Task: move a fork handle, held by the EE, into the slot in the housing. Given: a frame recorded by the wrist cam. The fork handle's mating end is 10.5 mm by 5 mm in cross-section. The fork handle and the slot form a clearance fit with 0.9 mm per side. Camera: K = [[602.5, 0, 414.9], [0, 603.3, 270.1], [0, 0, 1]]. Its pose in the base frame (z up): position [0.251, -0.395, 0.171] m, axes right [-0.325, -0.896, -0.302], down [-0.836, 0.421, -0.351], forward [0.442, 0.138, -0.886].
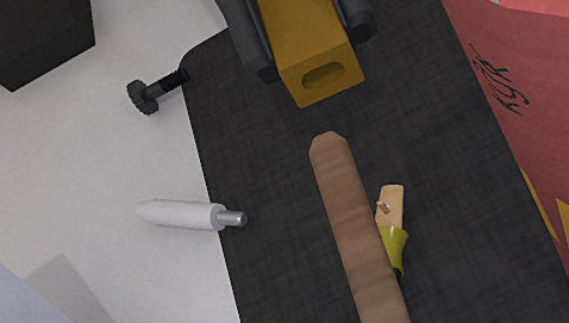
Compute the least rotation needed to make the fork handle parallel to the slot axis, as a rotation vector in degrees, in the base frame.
[0, 0, 0]

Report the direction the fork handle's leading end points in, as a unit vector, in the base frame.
[1.00, 0.00, -0.04]

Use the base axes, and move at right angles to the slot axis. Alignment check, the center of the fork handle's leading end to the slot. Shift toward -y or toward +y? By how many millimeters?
-y, 5.8 mm

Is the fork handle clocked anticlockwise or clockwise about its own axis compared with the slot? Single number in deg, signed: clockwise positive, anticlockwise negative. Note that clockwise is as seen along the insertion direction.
1.0

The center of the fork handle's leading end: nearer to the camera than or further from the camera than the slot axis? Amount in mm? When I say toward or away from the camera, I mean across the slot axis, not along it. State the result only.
Further, 4.1 mm

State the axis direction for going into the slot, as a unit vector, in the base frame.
[1.00, 0.00, -0.04]

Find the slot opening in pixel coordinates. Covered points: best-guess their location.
[323, 76]

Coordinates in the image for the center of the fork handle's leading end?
[324, 137]

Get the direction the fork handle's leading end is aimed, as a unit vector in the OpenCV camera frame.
[-0.31, -0.82, 0.48]

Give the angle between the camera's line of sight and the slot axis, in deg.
42.1 degrees

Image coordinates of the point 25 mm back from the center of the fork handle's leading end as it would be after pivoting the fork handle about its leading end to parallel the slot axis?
[349, 212]

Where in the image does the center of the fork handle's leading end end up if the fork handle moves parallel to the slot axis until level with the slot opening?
[309, 93]

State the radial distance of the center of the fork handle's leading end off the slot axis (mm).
6.5 mm
